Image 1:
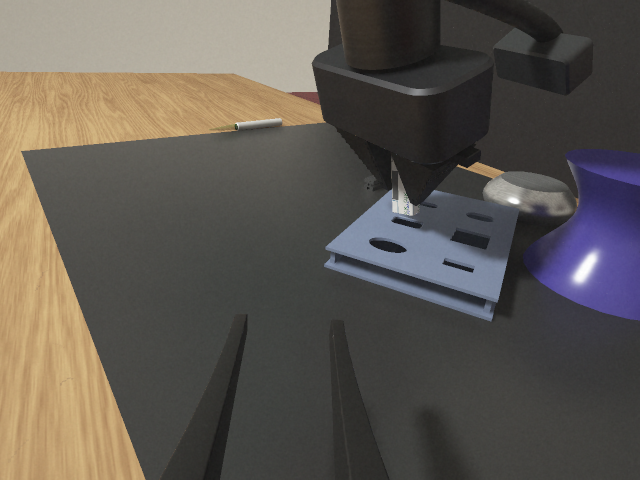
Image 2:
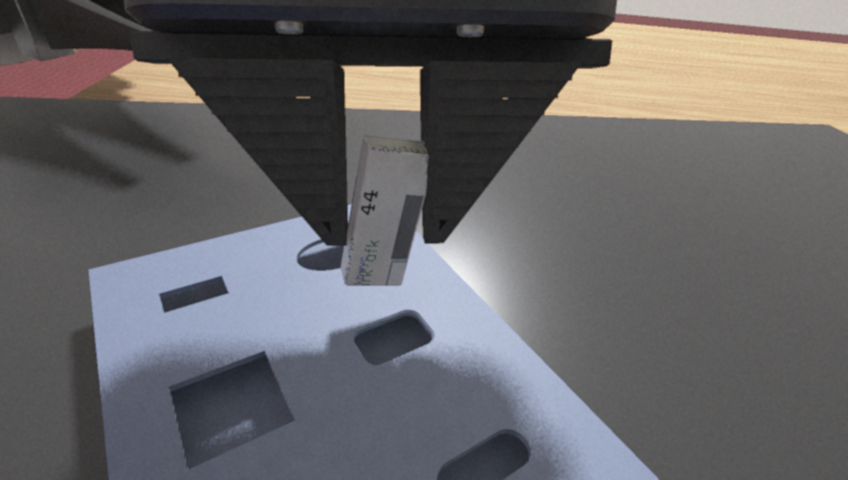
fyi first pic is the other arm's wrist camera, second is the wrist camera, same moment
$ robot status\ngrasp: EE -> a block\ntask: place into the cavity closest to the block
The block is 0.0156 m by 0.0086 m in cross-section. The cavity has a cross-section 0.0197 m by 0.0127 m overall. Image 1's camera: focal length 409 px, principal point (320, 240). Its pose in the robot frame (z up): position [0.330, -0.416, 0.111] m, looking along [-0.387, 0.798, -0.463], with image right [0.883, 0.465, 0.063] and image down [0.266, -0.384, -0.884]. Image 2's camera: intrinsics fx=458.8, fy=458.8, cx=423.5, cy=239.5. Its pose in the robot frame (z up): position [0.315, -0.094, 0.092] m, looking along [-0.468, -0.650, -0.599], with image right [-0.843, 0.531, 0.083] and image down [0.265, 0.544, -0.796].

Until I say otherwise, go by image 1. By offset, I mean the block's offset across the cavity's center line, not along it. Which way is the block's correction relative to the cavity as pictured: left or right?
Right
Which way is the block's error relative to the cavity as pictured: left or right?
Left
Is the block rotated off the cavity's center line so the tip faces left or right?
Right
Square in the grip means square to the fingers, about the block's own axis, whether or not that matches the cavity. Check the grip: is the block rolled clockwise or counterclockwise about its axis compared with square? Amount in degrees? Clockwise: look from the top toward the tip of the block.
Counterclockwise, 13 degrees
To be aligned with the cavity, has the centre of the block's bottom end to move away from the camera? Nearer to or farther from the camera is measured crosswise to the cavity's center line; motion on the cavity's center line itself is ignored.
Yes
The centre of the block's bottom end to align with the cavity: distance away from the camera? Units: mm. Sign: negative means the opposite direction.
12
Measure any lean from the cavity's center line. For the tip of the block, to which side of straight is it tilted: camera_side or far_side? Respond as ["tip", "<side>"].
["tip", "camera_side"]
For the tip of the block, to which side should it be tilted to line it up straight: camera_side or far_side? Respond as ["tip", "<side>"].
["tip", "far_side"]
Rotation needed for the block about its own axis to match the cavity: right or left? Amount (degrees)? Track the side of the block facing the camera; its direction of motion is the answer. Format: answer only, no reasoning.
Right, 16 degrees
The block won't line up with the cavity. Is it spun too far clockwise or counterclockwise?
It's spun 16° too far clockwise.
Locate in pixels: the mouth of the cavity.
(407, 221)
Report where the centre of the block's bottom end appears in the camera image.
(405, 212)
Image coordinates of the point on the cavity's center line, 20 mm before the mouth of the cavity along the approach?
(412, 194)
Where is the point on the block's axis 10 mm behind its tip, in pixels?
(405, 197)
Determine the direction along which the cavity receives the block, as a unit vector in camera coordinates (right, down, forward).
[-0.06, 0.88, 0.46]
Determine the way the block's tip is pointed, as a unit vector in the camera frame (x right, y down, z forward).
[0.09, 0.92, 0.39]
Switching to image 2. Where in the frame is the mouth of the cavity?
(393, 335)
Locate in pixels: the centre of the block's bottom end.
(371, 276)
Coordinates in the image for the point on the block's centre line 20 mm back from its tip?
(385, 211)
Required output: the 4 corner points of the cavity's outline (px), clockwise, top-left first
(349, 332), (412, 308), (437, 338), (371, 367)
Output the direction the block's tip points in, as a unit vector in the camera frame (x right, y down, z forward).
[-0.23, 0.83, 0.51]
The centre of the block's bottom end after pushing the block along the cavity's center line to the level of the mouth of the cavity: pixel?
(370, 307)
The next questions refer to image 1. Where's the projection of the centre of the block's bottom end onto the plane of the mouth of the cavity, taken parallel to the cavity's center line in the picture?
(403, 228)
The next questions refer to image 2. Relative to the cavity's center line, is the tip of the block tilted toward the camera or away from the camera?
Toward
